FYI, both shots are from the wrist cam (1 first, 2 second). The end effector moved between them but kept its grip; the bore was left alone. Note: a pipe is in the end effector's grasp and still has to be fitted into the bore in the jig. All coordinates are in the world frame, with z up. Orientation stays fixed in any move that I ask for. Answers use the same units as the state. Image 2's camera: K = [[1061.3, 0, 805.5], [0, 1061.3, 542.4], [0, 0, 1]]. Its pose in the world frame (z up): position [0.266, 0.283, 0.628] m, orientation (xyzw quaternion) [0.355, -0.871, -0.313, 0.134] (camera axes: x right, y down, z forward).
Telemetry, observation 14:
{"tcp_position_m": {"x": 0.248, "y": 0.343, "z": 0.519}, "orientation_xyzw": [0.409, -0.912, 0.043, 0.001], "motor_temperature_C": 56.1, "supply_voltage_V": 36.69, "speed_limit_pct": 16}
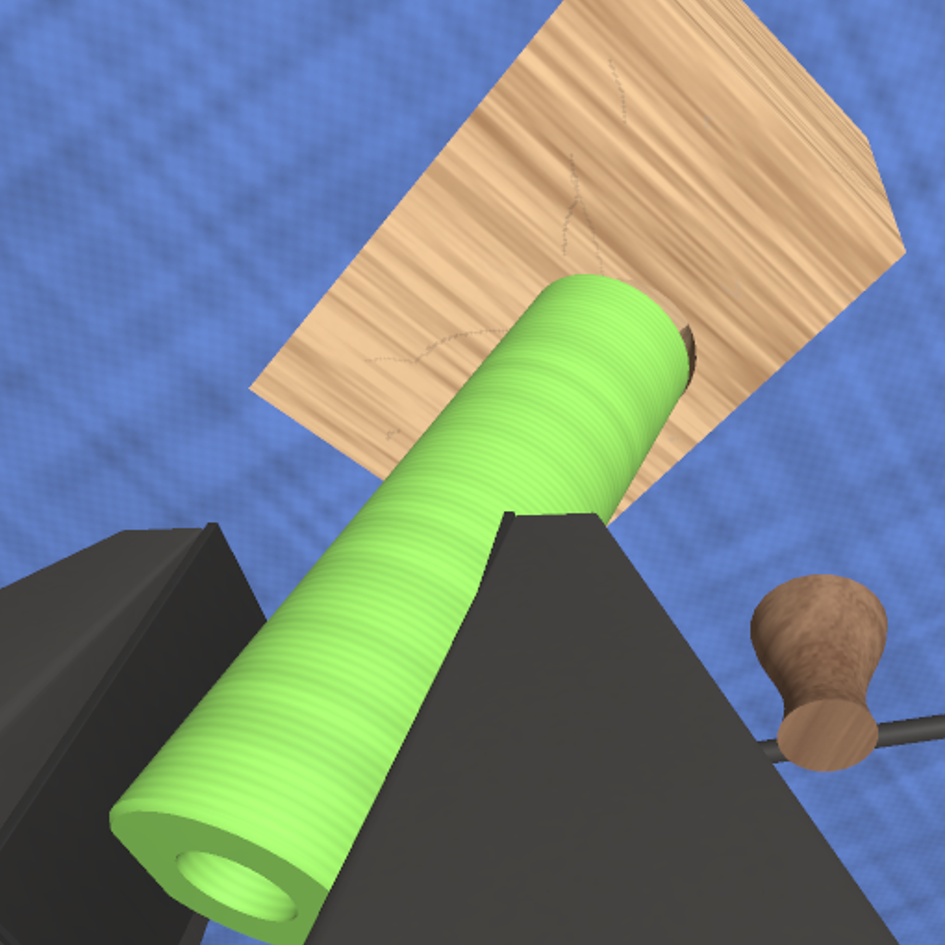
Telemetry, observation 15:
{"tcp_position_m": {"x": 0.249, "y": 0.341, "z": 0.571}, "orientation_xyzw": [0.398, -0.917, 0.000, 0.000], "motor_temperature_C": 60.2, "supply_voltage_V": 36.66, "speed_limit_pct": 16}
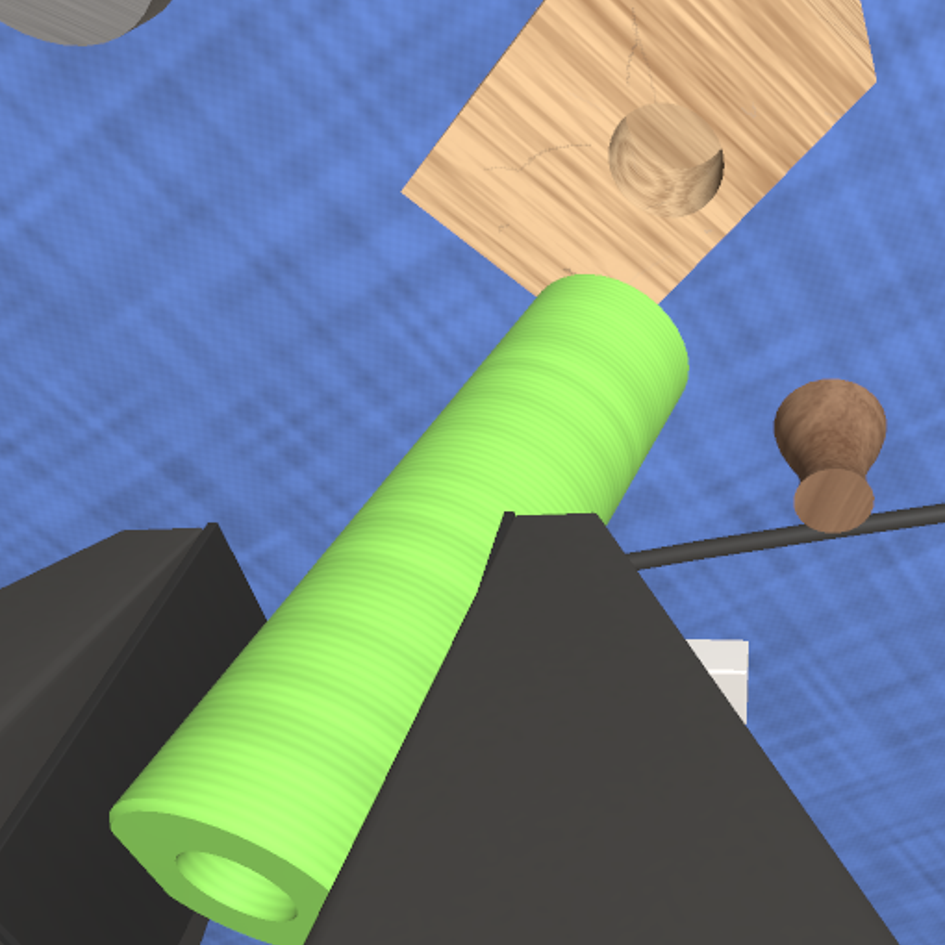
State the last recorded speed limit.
16%

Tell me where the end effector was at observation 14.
{"x": 0.248, "y": 0.343, "z": 0.519}
